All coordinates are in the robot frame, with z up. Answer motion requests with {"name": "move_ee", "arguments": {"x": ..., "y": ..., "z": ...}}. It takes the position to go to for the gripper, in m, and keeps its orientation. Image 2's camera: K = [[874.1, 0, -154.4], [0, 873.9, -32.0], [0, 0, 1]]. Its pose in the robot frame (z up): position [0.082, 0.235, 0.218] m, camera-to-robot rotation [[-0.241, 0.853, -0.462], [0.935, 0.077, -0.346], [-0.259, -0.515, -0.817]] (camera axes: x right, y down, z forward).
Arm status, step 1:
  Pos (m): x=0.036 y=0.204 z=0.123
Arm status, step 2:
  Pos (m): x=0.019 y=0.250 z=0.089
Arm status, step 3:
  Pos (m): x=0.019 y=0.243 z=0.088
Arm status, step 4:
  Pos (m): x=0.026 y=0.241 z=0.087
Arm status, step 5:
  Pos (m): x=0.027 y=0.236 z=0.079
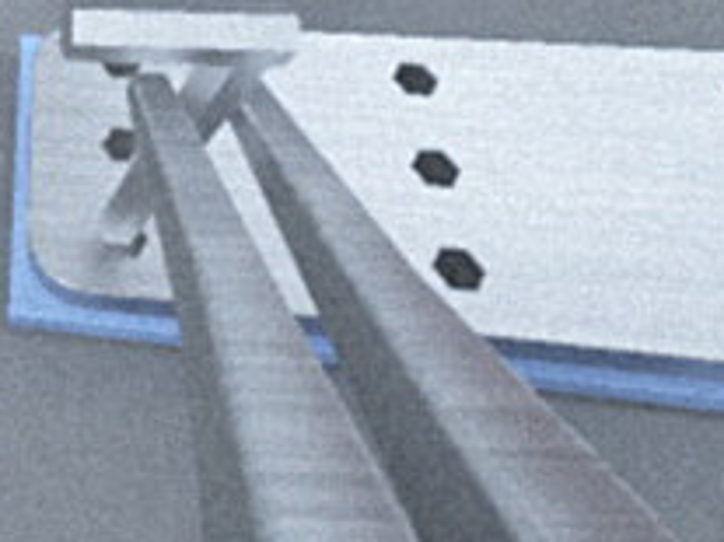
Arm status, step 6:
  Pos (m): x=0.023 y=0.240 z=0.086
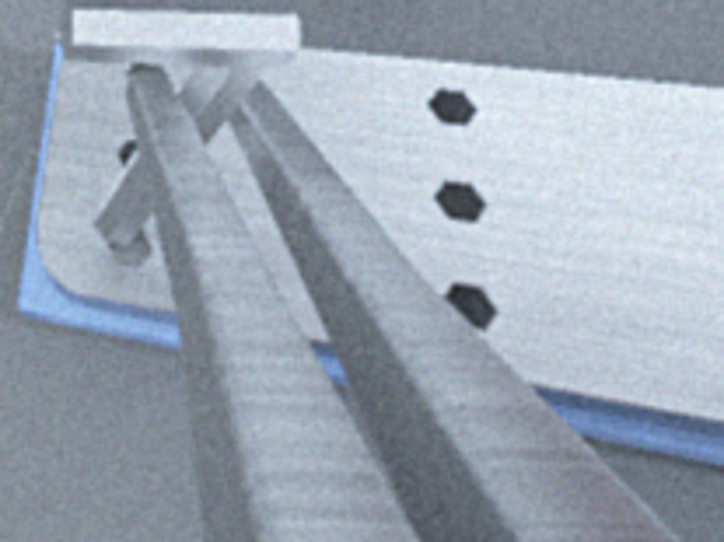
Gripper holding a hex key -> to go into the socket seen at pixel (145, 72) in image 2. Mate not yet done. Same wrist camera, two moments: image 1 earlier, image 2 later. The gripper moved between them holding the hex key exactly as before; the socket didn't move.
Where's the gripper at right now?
x=0.023 y=0.240 z=0.086
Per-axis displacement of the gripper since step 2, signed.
x=0.004 y=-0.010 z=-0.003
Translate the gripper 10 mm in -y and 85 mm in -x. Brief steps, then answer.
Now at x=0.023 y=0.240 z=0.086
Move by x=-0.085 y=-0.010 z=0.000
x: 0.023 - 0.085 = -0.062
y: 0.240 - 0.010 = 0.230
z: 0.086 + 0.000 = 0.086
So: {"name": "move_ee", "arguments": {"x": -0.062, "y": 0.230, "z": 0.086}}
